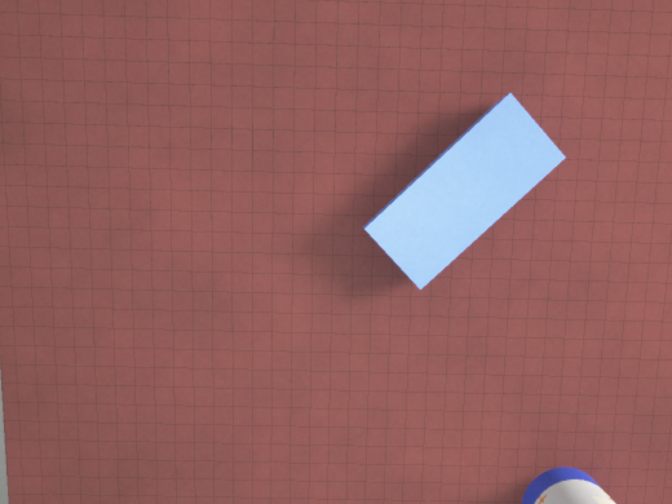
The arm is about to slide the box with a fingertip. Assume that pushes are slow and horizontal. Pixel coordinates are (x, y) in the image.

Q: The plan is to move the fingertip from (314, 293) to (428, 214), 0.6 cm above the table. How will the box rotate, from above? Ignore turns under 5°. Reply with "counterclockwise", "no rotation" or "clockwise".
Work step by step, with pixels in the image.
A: In the image, it goes mostly right.
The center of mass is at (458, 194).
The push's line passes through the center of mass.
Pushing right, through the center of mass, slides it with almost no turn.
Answer: no rotation
